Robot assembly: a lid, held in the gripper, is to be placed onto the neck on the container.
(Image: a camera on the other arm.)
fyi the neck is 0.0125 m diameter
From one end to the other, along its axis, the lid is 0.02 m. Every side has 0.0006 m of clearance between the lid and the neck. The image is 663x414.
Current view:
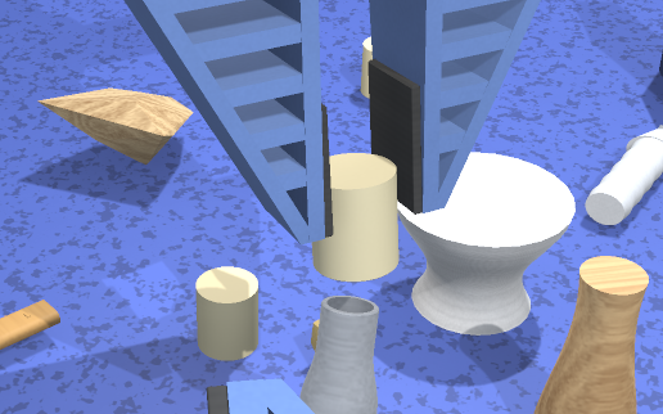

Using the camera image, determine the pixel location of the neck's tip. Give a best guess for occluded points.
[350, 304]
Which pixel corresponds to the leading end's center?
[355, 261]
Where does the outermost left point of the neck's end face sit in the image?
[321, 301]
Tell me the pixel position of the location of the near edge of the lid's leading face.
[354, 282]
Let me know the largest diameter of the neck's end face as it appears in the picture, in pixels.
58
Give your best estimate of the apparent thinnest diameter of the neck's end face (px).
18
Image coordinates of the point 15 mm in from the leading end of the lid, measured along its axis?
[352, 194]
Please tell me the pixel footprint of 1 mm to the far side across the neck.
1.5
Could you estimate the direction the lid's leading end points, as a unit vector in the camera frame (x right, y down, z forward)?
[0.08, 0.89, 0.45]
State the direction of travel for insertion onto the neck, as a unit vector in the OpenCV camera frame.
[-0.09, 0.96, 0.27]
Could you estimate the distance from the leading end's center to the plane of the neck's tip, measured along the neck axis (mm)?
13.8
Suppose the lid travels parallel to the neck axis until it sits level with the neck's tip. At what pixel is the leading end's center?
[347, 326]
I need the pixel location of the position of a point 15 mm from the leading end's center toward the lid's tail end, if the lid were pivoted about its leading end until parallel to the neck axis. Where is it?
[364, 189]
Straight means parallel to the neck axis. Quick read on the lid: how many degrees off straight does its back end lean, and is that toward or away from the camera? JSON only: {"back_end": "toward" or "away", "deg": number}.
{"back_end": "toward", "deg": 12}
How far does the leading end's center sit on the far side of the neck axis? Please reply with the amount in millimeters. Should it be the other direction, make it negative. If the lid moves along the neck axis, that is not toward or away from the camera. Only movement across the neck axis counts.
-13.7
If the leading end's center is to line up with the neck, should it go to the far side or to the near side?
far side
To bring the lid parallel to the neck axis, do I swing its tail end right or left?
right
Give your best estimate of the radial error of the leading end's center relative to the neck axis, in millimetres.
13.7
